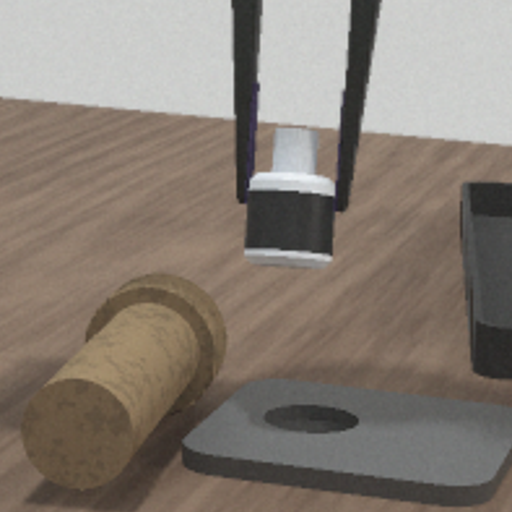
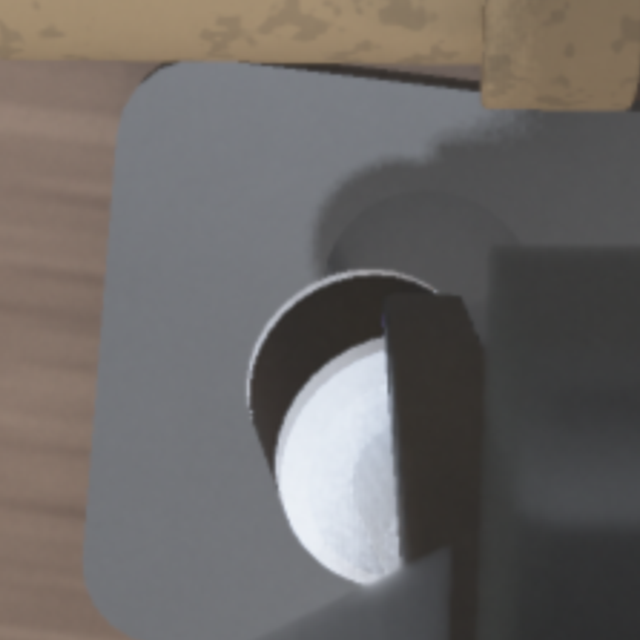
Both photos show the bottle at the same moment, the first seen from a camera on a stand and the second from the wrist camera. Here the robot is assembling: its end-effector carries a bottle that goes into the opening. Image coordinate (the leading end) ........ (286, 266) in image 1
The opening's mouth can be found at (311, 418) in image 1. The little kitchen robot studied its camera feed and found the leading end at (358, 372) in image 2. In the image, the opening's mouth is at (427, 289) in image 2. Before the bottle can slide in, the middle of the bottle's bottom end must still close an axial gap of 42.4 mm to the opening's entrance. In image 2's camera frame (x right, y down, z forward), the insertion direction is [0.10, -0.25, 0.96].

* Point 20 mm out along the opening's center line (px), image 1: (314, 346)
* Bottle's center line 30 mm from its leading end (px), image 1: (295, 151)
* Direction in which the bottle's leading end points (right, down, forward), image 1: [-0.07, 1.00, -0.04]
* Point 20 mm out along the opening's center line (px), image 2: (424, 354)
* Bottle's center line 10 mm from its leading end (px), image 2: (380, 414)
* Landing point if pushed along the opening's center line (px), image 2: (377, 230)
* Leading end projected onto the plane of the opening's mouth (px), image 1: (279, 422)
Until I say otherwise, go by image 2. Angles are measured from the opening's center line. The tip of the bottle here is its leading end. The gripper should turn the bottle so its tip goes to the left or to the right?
So the tip goes to the right.
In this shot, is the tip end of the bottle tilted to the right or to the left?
It's tilted to the left.
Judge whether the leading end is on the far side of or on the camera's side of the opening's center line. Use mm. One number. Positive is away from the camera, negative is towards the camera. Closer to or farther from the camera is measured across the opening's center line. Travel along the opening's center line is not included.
-7.1
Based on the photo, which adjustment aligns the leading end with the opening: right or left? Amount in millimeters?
Right, 6.8 mm
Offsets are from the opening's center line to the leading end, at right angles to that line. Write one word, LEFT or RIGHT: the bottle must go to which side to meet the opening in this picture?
RIGHT
